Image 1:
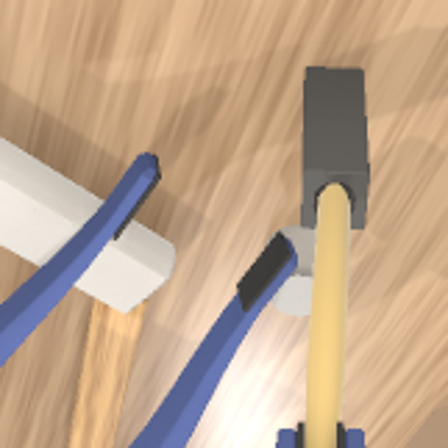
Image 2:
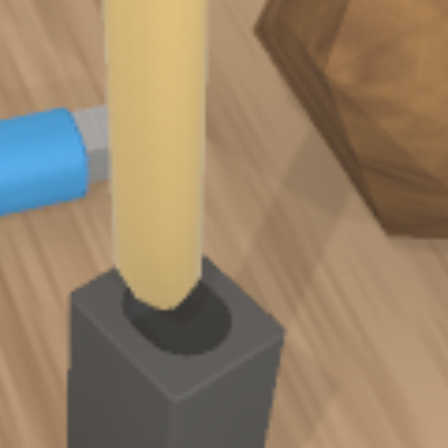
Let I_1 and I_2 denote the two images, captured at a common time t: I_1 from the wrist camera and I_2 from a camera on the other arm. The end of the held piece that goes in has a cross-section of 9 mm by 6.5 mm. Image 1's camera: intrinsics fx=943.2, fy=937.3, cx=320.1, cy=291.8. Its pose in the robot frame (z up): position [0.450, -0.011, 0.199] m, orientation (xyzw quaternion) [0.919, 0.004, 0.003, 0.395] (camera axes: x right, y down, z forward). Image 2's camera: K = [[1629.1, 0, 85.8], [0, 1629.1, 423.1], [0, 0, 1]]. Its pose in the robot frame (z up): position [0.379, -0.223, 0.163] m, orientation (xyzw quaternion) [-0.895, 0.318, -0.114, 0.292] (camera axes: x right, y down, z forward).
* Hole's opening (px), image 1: (334, 202)
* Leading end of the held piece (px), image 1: (335, 193)
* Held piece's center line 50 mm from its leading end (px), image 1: (326, 363)
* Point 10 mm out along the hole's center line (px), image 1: (335, 232)
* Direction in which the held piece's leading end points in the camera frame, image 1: [0.04, -0.70, 0.71]
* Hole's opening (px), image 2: (176, 311)
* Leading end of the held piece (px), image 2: (158, 291)
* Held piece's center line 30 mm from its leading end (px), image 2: (155, 57)
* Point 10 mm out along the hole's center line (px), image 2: (183, 242)
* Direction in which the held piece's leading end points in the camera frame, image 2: [0.04, 0.60, 0.80]
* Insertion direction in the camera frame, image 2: [-0.02, 0.60, 0.80]
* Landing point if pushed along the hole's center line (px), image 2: (158, 293)
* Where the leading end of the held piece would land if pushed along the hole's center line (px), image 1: (335, 192)
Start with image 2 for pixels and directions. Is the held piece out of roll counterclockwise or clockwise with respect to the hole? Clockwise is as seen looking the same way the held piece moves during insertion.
Counterclockwise
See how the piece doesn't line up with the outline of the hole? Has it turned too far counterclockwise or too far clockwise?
counterclockwise
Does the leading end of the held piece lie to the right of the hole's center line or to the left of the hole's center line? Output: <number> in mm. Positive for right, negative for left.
-2.0
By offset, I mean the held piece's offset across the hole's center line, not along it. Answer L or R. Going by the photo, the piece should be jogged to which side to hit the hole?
R
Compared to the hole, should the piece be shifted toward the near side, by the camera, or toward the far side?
Toward the near side, 2.2 mm.
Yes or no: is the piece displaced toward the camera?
No
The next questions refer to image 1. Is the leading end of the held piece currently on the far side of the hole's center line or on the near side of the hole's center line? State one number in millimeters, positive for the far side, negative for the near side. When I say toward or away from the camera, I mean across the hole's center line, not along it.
-3.0
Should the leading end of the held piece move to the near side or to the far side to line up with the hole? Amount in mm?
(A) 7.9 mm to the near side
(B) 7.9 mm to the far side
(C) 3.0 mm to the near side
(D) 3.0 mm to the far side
D
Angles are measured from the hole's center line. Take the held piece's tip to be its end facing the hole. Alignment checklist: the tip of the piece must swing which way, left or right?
left
